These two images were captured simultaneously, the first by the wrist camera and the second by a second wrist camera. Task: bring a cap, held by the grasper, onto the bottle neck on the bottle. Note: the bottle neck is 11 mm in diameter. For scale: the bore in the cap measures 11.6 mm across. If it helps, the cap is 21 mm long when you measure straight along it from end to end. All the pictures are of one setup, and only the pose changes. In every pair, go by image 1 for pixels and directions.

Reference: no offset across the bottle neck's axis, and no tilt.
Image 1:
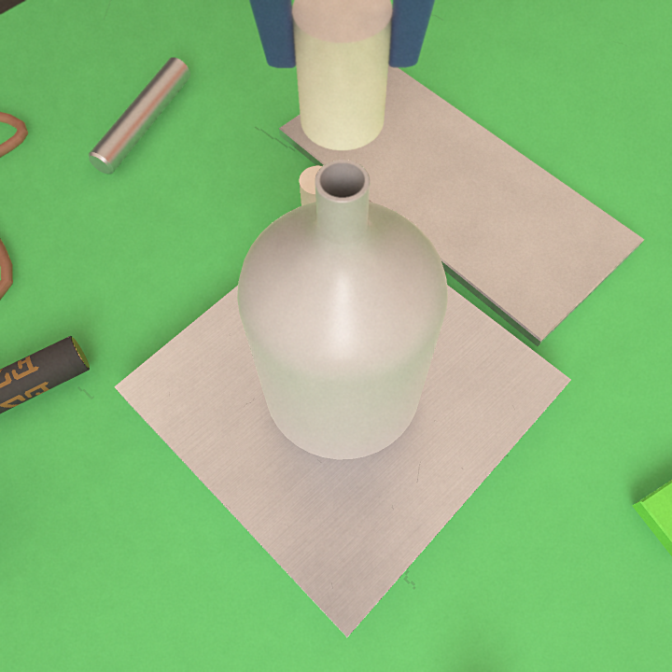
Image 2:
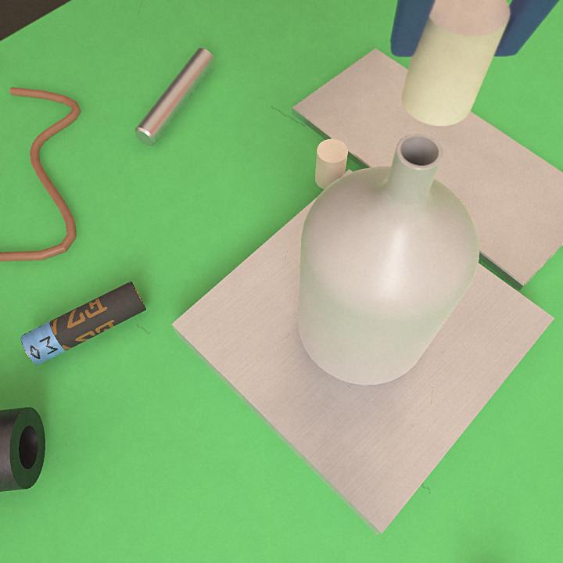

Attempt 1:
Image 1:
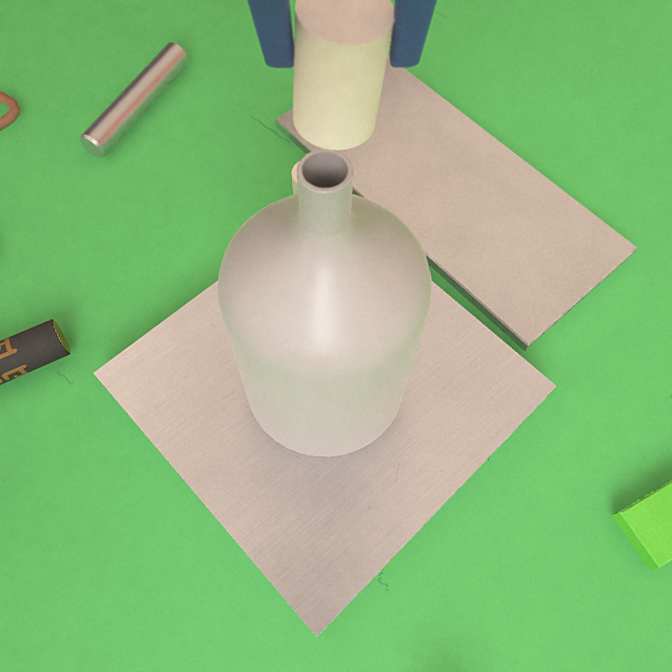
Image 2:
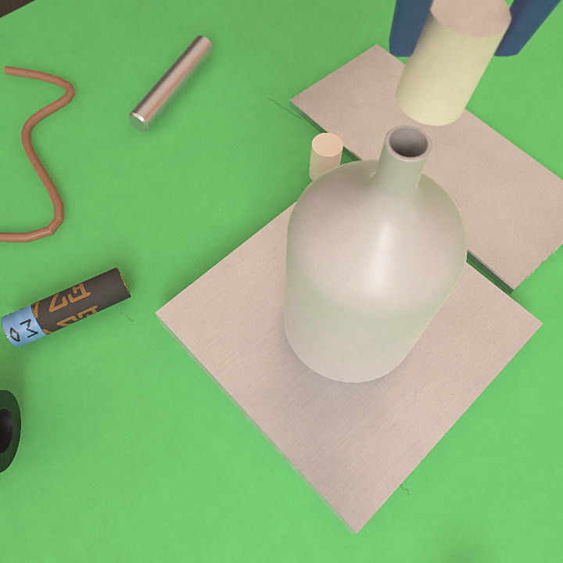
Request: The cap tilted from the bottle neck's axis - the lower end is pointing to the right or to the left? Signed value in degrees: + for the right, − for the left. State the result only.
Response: -4

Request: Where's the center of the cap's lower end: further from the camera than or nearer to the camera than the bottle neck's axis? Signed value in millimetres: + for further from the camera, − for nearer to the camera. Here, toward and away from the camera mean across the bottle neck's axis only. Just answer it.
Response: 0.6

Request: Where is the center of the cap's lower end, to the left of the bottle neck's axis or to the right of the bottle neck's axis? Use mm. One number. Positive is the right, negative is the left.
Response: 1.6

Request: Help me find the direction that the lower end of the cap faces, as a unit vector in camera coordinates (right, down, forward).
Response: [-0.08, 0.44, 0.89]

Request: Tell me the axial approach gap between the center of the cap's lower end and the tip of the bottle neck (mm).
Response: 12.3

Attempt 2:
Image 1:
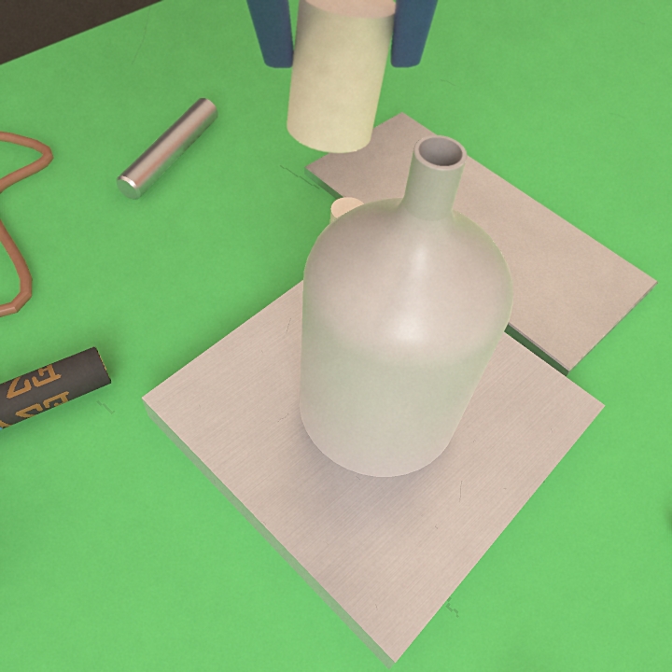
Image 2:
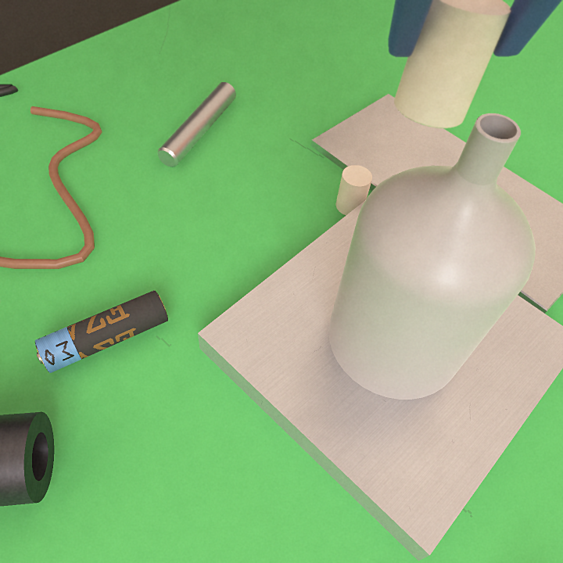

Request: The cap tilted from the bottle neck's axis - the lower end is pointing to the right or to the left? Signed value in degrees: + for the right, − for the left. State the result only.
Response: -3

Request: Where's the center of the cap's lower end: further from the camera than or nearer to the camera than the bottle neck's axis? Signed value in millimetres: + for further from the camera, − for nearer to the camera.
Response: -16.6

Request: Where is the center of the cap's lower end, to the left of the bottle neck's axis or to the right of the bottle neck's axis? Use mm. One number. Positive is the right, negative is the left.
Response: -21.2

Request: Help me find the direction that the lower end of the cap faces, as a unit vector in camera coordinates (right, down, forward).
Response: [-0.15, 0.69, 0.71]

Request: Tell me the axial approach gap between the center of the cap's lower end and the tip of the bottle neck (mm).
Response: 13.2

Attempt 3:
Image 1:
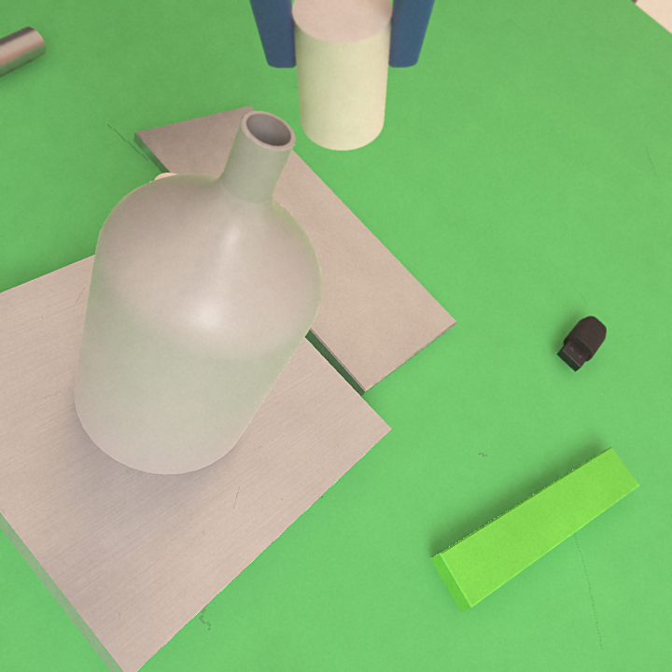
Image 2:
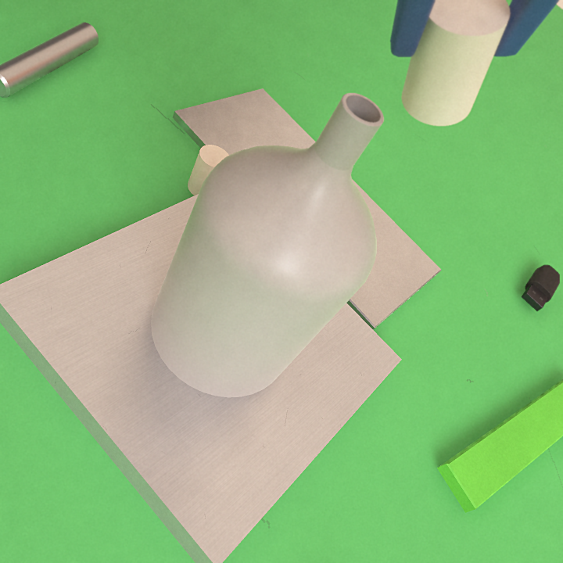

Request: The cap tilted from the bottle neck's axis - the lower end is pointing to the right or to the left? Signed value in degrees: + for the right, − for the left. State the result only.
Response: 20

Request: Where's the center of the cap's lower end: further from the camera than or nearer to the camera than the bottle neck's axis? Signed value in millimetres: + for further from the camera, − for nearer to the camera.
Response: -4.1

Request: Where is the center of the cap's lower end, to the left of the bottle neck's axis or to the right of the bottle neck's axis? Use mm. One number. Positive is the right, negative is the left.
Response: 11.5

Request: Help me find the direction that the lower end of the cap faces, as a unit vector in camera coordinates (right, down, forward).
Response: [0.01, 0.45, 0.89]

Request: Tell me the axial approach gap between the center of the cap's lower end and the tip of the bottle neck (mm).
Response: 11.4

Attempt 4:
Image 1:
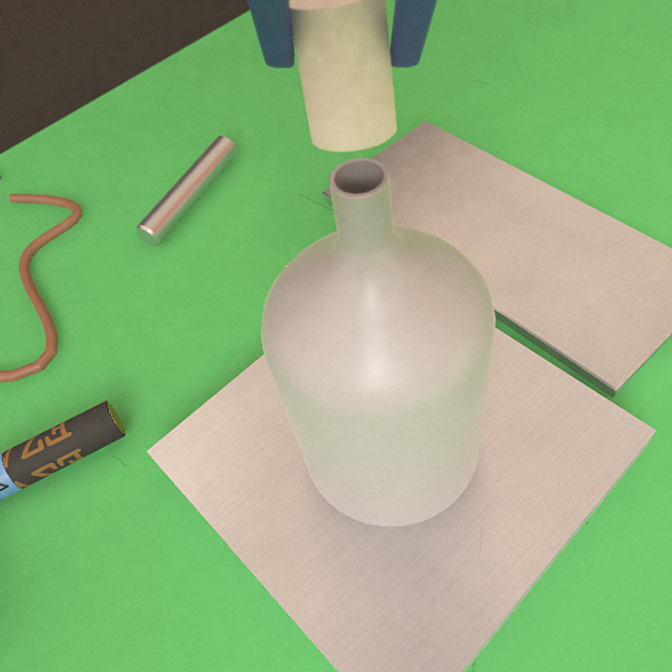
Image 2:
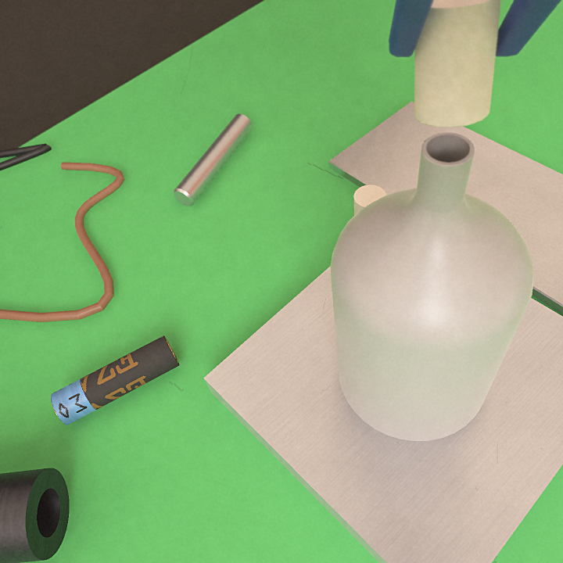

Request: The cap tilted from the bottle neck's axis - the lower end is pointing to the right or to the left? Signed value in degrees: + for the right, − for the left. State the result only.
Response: 1

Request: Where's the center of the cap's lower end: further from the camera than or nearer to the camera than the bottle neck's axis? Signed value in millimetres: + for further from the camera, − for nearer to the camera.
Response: 1.5

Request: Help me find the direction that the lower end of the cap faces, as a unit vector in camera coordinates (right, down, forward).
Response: [0.15, 0.77, 0.62]

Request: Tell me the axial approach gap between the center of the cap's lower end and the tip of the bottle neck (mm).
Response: 7.8
